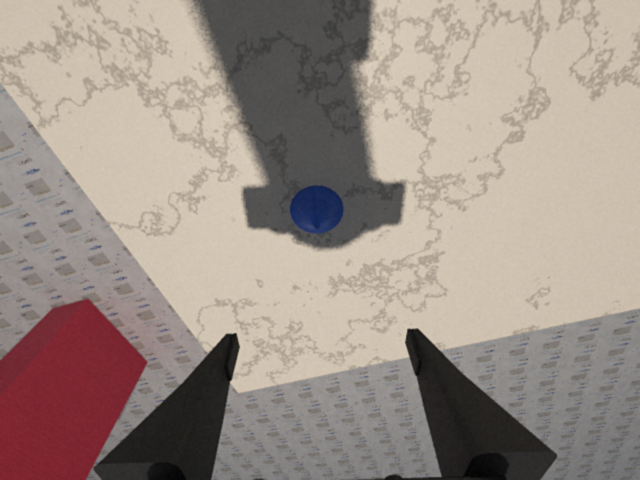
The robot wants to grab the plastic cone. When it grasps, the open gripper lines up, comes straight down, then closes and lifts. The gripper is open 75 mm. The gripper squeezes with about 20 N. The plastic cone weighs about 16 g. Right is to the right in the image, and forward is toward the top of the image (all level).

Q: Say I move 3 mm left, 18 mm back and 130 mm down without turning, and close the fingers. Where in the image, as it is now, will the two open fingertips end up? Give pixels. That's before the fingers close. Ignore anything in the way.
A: (270, 230) and (360, 228)

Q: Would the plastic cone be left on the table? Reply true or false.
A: true
